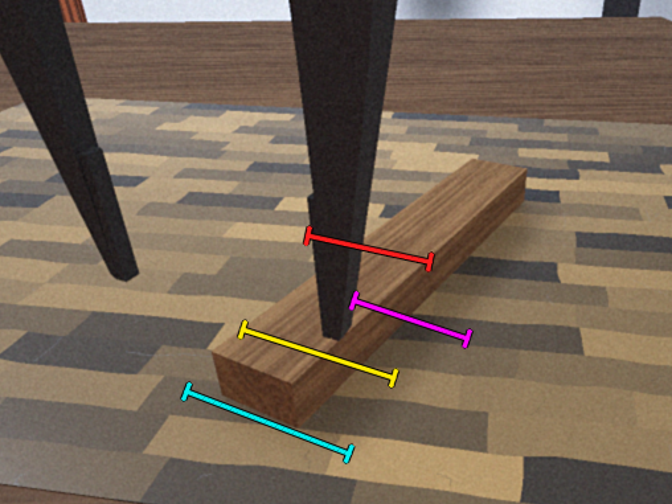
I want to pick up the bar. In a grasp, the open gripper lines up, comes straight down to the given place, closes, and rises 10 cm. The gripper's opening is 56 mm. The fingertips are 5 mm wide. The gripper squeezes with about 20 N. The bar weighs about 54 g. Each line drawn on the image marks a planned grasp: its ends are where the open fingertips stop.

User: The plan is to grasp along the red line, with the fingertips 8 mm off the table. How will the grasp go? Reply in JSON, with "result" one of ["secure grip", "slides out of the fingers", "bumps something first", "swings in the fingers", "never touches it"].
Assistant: {"result": "bumps something first"}
